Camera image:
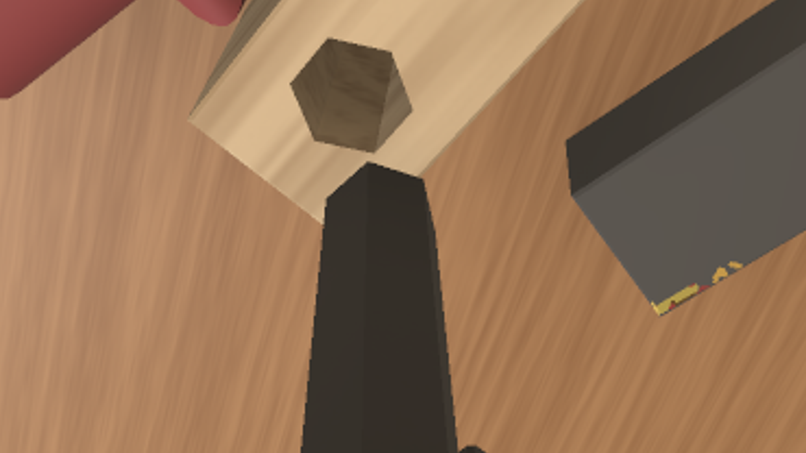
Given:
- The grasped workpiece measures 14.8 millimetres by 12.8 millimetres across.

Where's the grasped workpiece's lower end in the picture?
(381, 214)
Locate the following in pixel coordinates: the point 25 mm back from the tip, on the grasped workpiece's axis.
(381, 293)
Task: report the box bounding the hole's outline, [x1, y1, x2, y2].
[292, 39, 410, 152]
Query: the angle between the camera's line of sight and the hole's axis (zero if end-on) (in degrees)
21 deg
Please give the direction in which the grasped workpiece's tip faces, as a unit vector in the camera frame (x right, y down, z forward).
[-0.11, -0.54, 0.84]
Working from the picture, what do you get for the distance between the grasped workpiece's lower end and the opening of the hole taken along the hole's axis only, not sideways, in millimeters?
4.7 mm
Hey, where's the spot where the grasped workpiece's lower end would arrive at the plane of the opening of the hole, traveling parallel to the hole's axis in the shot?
(384, 199)
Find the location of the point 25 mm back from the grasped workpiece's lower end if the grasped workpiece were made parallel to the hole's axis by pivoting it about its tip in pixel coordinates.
(364, 310)
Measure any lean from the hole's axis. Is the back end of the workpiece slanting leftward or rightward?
It slants rightward.
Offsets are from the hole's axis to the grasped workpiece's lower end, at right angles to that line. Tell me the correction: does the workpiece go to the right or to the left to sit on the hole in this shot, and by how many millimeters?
To the left, 6.7 millimeters
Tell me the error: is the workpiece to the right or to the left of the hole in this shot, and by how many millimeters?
To the right, 6.7 millimeters
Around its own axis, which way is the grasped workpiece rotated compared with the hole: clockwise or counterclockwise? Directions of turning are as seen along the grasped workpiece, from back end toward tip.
clockwise
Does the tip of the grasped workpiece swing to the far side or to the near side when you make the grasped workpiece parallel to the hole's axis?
near side
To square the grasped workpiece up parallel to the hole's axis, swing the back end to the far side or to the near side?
far side
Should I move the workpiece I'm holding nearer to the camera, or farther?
I should move it nearer.
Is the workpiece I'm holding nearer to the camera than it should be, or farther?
It's farther than it should be.
